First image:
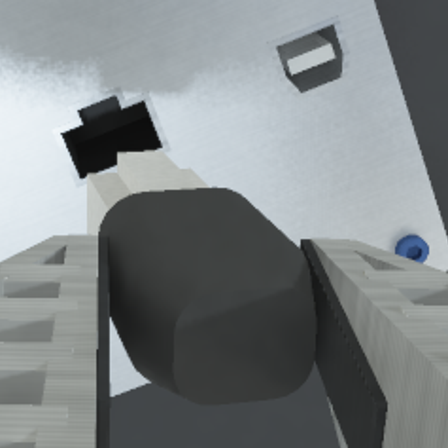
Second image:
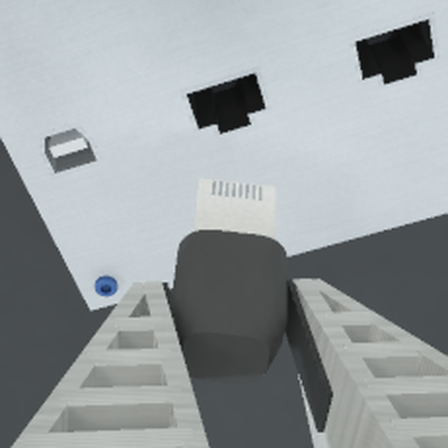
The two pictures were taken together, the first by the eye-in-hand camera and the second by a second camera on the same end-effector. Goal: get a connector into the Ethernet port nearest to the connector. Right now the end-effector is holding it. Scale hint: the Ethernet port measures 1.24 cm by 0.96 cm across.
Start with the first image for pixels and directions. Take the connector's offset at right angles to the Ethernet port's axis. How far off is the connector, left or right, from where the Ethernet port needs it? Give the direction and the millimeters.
1 mm right
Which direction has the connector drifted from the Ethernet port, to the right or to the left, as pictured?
It has drifted to the right.
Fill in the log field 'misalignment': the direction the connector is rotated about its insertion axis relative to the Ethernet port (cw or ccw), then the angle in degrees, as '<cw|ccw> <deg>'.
cw 22.0
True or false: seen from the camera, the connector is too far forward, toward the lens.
True
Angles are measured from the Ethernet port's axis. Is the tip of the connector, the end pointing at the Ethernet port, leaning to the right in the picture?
No
